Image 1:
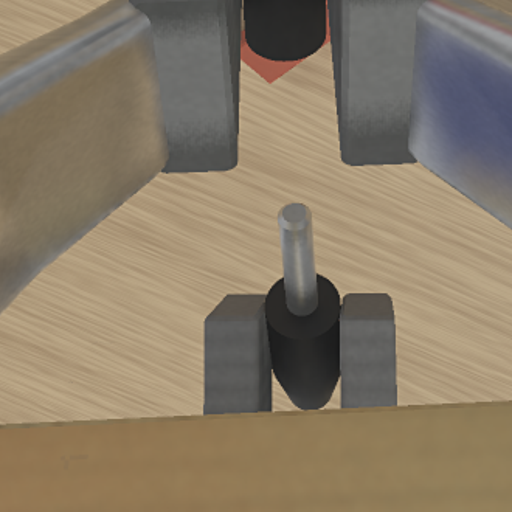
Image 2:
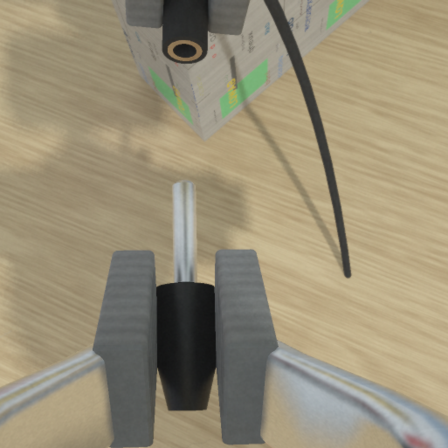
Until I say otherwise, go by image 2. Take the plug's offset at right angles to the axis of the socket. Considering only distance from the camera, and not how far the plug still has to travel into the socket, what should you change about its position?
Move it farther from the camera
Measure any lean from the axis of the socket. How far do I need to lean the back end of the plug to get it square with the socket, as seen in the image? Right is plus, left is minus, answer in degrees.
-2.1°
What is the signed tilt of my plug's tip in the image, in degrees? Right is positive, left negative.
-2.1°
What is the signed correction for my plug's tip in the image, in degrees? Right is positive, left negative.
2.1°
